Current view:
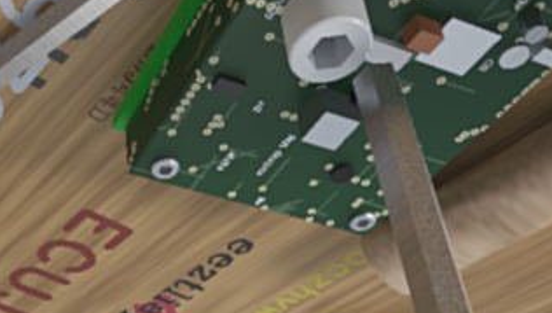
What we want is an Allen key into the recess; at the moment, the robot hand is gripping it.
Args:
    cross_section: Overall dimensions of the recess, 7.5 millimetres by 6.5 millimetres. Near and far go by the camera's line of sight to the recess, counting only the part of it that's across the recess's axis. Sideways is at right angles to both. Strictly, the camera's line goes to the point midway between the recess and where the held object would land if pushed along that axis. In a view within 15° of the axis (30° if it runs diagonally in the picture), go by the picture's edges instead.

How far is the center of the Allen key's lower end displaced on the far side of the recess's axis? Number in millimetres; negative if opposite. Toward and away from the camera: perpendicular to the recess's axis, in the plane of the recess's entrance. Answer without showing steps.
5.8
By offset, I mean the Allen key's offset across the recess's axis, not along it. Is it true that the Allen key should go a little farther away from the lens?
No
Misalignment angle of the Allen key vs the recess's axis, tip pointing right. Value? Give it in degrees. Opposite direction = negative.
-1
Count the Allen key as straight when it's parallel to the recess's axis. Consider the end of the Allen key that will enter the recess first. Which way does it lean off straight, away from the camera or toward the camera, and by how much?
Away from the camera, 4°
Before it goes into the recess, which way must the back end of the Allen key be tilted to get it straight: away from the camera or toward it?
The back end must be tilted 4° away from the camera.
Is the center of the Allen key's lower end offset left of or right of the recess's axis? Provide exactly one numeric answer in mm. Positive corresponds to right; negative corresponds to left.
5.4
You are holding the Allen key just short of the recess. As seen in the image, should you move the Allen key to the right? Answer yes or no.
No
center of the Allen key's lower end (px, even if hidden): (375, 77)
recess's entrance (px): (330, 52)
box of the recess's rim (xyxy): [307, 34, 354, 69]
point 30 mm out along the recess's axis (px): (364, 199)
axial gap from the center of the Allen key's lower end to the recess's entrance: 2.7 mm
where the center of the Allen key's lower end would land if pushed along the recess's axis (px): (372, 65)
